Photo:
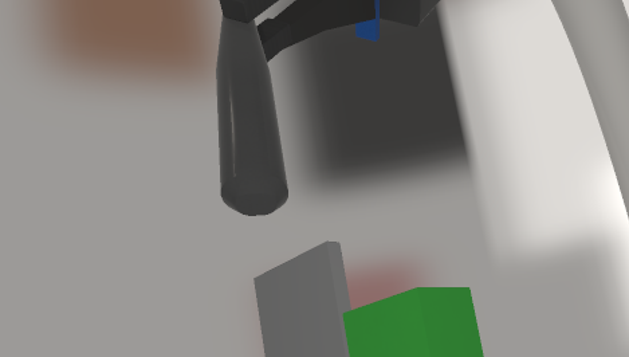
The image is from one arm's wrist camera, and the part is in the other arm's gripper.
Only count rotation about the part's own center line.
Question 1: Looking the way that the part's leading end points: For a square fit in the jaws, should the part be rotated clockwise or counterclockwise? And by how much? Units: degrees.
6.3° clockwise
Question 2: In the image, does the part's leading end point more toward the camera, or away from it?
Toward
